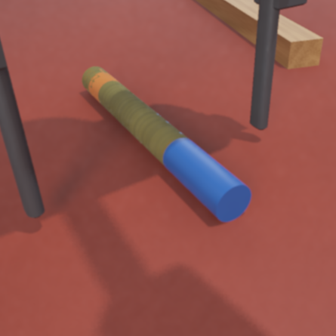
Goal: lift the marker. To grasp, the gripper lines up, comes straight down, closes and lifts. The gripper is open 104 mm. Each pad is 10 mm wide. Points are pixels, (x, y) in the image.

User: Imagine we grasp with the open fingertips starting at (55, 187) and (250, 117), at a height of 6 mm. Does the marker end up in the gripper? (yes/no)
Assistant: yes
